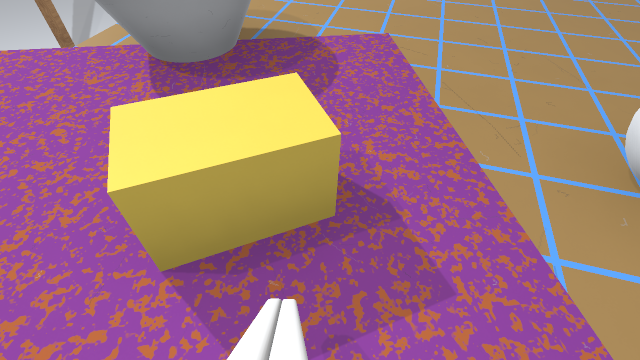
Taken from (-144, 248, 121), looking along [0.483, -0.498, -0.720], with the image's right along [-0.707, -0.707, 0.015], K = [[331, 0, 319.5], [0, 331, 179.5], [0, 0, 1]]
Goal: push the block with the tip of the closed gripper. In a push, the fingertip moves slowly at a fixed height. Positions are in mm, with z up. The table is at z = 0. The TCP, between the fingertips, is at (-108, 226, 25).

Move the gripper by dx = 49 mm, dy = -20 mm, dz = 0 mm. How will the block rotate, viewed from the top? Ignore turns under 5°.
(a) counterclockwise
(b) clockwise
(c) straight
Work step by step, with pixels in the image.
The push goes from (282, 306) to (240, 183).
In the image, it goes mostly up.
The center of mass is at (232, 166).
The push's line passes through the center of mass.
Pushing up, through the center of mass, slides it with almost no turn.
Answer: c

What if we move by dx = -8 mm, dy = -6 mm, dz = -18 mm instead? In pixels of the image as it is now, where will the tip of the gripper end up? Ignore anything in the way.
(317, 332)
